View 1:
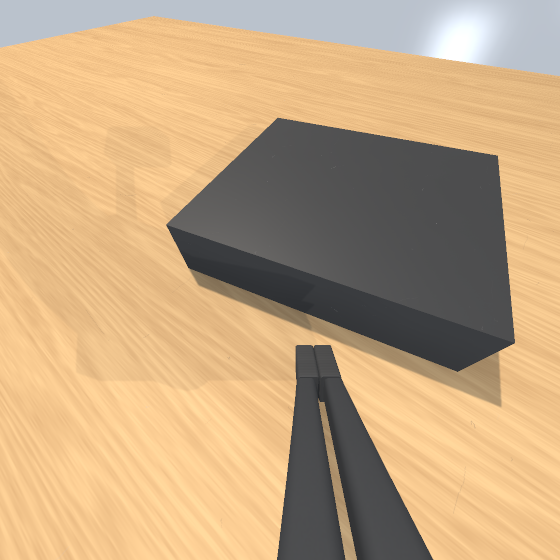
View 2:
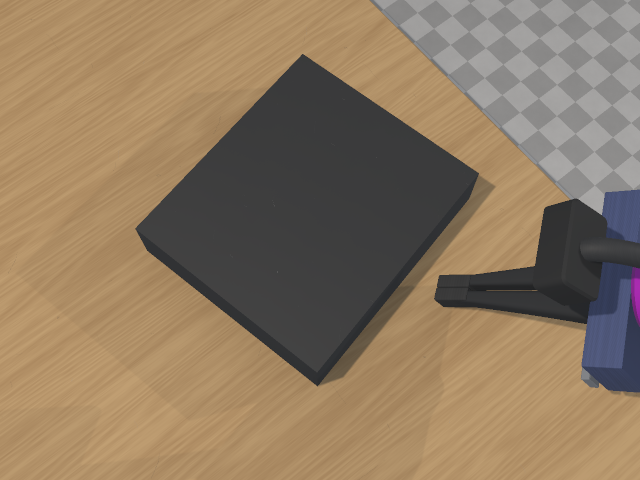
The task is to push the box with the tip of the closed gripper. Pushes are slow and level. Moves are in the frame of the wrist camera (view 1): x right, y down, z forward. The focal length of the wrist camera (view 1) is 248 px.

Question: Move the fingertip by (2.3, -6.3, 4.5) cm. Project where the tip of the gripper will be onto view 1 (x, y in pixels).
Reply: (335, 255)

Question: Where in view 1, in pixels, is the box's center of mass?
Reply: (344, 211)

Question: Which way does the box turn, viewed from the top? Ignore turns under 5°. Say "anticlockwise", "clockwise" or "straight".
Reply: straight

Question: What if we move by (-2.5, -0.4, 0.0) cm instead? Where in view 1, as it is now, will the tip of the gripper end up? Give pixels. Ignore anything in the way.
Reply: (270, 349)

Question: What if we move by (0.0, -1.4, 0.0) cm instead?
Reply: (312, 332)
